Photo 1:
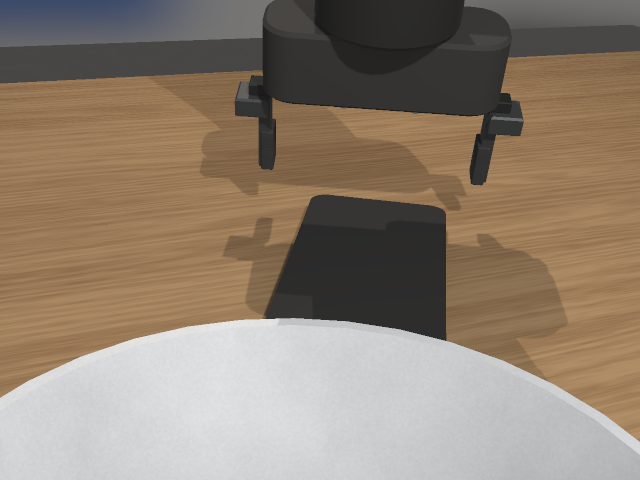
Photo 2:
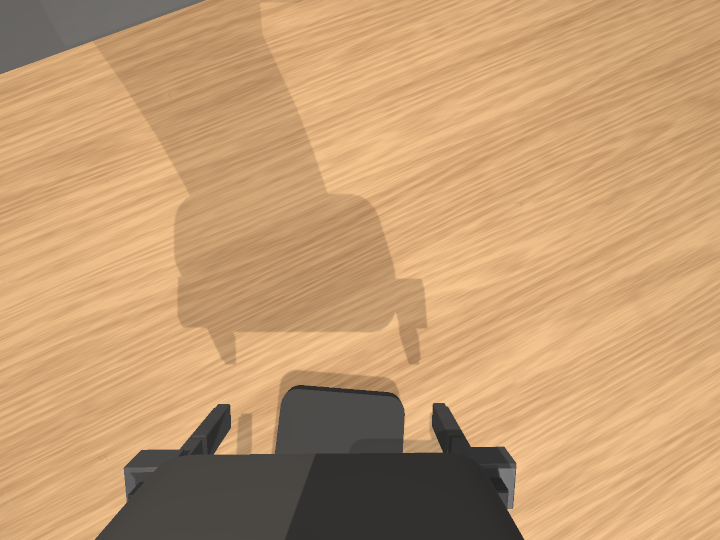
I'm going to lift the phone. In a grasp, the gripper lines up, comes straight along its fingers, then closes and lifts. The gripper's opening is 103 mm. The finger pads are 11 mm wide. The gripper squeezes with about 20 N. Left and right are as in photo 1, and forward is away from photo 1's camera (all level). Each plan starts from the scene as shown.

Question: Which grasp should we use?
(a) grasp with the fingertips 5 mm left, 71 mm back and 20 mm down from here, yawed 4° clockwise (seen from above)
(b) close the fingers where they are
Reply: (a)
